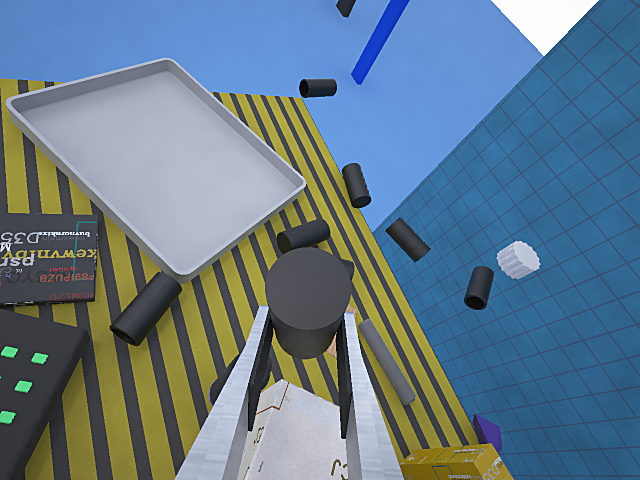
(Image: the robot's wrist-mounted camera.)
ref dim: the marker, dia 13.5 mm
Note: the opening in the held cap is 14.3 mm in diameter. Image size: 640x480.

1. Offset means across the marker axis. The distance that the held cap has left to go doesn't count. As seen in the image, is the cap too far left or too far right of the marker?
Too far right
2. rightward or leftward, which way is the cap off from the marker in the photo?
rightward
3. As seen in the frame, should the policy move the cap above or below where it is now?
Above
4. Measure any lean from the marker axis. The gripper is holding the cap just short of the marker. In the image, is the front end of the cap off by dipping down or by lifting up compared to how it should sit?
up
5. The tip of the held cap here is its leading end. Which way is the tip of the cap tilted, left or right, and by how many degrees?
Right, 20 degrees
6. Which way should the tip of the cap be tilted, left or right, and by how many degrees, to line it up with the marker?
Left, 20 degrees
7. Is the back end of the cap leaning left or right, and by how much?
Left, 20°
